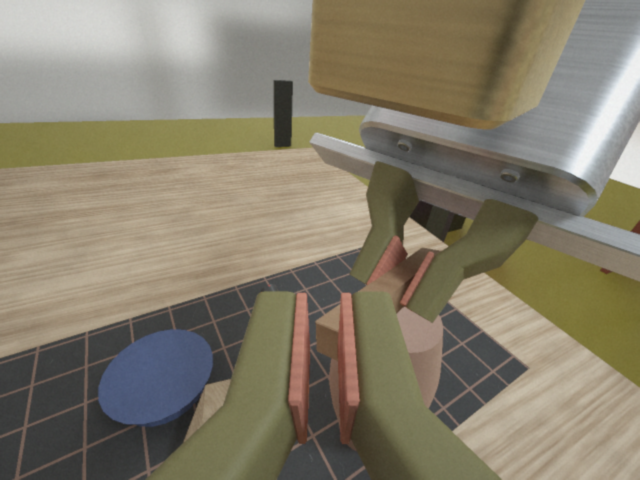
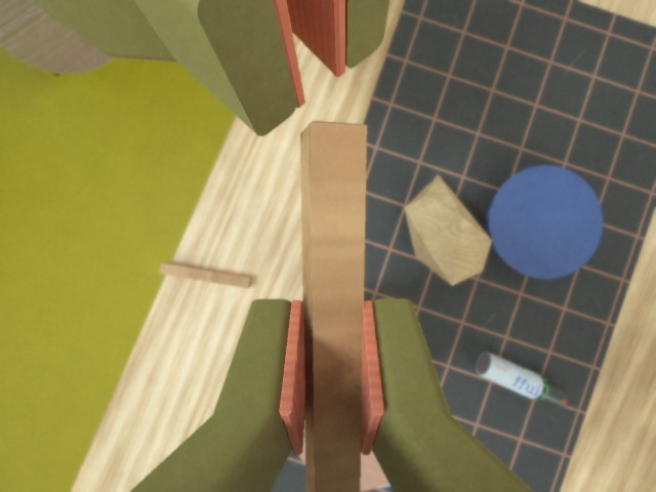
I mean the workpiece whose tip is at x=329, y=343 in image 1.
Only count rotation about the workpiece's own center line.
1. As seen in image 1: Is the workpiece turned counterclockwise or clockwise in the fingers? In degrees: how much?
Counterclockwise, 16 degrees

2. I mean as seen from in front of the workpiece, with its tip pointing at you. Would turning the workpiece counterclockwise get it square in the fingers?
No

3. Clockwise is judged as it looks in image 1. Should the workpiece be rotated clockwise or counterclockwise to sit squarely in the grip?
Clockwise

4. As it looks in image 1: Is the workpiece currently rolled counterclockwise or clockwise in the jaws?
Counterclockwise
